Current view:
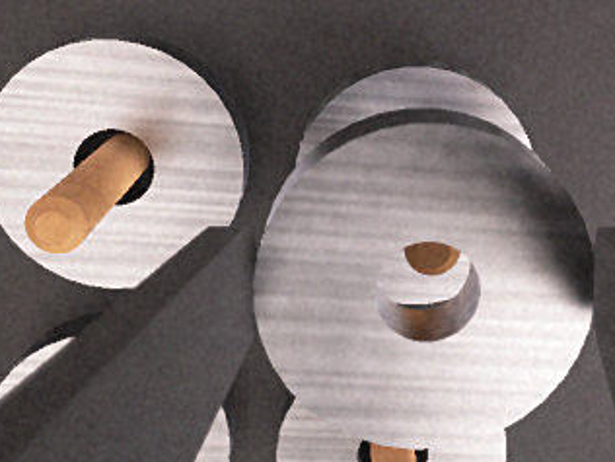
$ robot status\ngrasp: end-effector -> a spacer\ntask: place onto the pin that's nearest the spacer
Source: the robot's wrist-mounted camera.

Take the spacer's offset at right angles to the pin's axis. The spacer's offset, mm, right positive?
-1.9 mm

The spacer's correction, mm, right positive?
1.9 mm

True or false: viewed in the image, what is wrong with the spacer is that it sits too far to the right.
False
